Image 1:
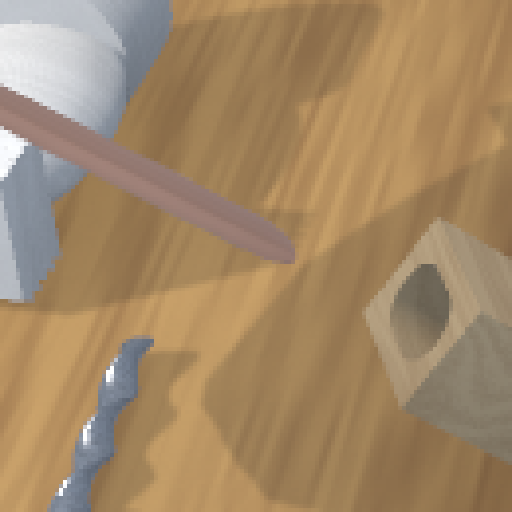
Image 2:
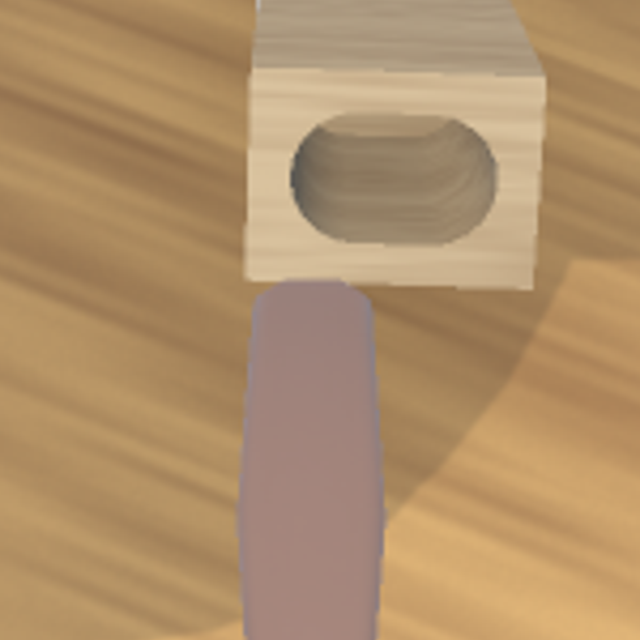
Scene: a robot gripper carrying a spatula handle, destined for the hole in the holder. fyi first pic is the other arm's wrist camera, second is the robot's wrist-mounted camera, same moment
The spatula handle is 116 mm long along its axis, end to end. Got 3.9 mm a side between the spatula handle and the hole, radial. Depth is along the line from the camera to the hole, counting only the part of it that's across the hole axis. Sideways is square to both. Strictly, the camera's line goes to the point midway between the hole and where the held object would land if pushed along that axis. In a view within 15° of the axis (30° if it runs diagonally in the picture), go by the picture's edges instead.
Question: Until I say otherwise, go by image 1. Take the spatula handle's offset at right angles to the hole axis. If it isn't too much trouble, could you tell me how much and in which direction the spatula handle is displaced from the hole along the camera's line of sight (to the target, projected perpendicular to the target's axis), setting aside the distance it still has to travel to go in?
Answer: 7.1 mm away from the camera

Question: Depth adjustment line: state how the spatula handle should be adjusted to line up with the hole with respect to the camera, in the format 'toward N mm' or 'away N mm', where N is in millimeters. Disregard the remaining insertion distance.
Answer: toward 7.1 mm

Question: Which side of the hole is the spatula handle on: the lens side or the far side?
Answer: the far side
